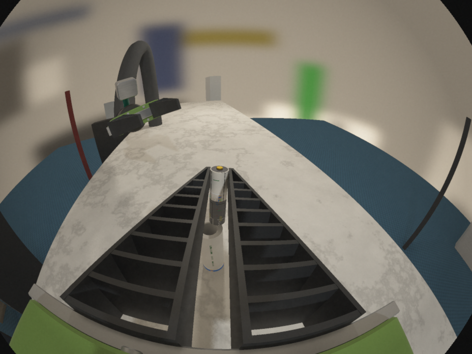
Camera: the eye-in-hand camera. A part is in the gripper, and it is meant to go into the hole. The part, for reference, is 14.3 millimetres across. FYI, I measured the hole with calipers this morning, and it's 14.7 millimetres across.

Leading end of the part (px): (217, 220)
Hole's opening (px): (209, 228)
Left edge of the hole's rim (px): (201, 229)
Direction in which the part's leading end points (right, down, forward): [-0.08, 0.90, 0.43]
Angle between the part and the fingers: 90°
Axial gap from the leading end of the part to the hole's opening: 4.3 mm
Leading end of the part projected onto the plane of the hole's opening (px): (217, 223)
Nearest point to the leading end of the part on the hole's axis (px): (208, 225)
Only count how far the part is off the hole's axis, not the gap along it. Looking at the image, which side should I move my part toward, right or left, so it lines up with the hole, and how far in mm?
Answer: Left, 7.7 mm
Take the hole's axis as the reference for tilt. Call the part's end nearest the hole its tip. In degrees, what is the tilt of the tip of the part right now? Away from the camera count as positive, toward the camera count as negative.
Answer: -7°
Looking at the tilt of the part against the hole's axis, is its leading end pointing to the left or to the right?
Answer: Left
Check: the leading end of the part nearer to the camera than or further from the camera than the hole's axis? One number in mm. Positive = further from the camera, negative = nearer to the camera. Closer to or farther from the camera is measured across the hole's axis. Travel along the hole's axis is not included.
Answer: 4.8
